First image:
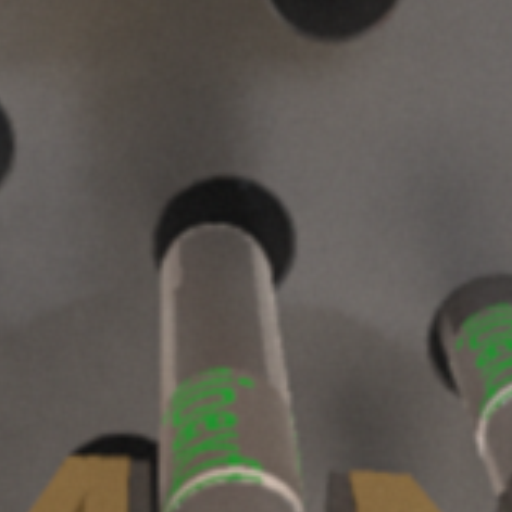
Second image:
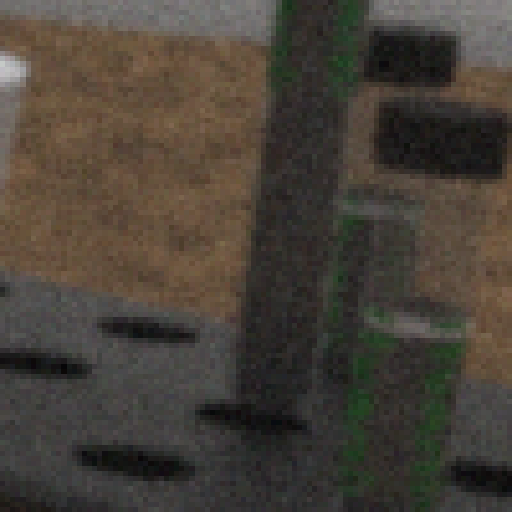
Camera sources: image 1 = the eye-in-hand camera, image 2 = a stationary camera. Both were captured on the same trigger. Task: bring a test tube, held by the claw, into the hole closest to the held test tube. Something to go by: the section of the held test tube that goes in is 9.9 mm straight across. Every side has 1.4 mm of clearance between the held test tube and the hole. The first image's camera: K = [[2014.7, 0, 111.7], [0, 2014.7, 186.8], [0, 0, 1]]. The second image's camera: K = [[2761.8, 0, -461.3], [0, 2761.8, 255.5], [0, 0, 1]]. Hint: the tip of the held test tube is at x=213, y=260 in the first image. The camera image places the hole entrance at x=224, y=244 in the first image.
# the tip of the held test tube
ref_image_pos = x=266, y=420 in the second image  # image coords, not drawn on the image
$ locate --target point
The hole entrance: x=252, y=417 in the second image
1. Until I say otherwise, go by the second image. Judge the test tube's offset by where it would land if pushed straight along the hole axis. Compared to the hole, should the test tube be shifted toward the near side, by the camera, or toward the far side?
Toward the far side, 1.1 mm.

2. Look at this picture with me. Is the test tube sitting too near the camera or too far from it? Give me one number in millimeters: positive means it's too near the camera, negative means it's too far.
+1.1 mm

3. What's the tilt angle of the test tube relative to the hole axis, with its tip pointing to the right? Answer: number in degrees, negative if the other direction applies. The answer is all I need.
0.0

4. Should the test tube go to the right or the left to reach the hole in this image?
The left

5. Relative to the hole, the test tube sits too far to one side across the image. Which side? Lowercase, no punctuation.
right

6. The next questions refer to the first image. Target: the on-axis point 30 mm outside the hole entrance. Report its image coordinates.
x=235, y=370

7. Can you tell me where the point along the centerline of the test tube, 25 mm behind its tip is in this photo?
x=221, y=365

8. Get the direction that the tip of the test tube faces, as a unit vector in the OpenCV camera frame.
[0.02, -0.31, 0.95]

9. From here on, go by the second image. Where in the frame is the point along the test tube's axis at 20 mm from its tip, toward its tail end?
x=290, y=246

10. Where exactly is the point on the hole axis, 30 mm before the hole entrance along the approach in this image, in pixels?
x=287, y=155

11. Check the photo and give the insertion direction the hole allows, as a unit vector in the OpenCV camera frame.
[-0.07, 0.97, 0.22]

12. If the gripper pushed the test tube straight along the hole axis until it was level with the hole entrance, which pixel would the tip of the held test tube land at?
x=265, y=421

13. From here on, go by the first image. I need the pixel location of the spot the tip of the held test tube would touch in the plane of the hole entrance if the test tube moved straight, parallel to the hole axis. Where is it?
x=213, y=260
